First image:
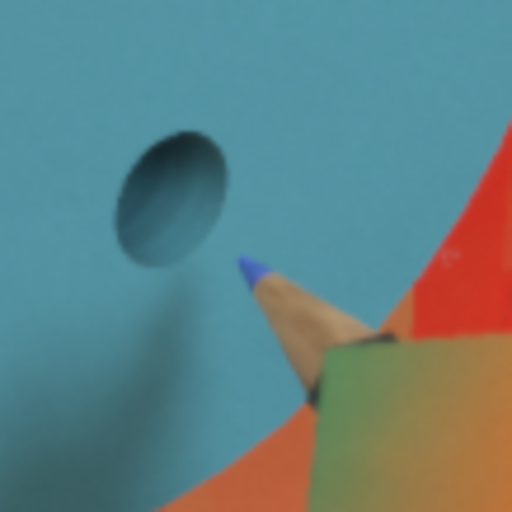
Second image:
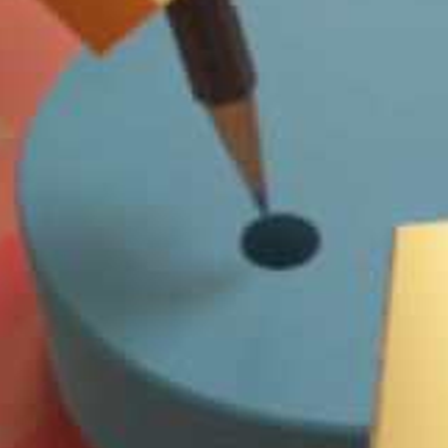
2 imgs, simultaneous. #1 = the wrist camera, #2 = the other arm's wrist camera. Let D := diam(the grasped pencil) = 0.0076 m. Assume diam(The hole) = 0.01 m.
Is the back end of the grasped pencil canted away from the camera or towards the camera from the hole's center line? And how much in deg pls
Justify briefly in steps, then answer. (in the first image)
Leading end at (241, 260)
10 mm back along its center line: (307, 328)
If it were straight, that would be at (345, 316)
The difference has a component of 21.8 px towards the camera
At about 9.6 px/mm, that's 21.8 / 9.6 = 2.3 mm
Its back end leans asin(2.3 / 10) = 13° that way, so its leading end points away from the camera
Answer: 13 degrees towards
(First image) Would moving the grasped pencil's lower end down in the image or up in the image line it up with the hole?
Up
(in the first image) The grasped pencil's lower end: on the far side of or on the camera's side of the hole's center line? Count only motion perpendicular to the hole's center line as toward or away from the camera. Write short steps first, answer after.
The first image: leading end at (241, 260), hole at (172, 200)
The second image: leading end at (266, 218), hole at (280, 241)
Let g be the gap along the axis, d the offset away from the first image's camera, and s the offset downward in the first image
s ≈ 1.4 mm
In the first image it looks 6.0 mm out along the axis: 0.72 g + 0.69 d - 0.01 s = 6.0
In the second image it looks 2.8 mm out along the axis: 0.71 g - 0.71 d - 0.01 s = 2.8
Solving: g = 6.2 mm, d = 2.2 mm
Answer: Far side
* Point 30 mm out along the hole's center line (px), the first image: (499, 374)
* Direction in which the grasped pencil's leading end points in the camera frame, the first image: [-0.52, -0.56, 0.65]
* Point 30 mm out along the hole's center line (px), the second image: (263, 48)
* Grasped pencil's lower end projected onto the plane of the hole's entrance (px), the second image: (270, 255)
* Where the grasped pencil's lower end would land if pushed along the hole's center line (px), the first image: (182, 228)
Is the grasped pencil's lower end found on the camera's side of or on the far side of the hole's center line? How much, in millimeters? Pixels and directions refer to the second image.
2.2 mm to the camera's side
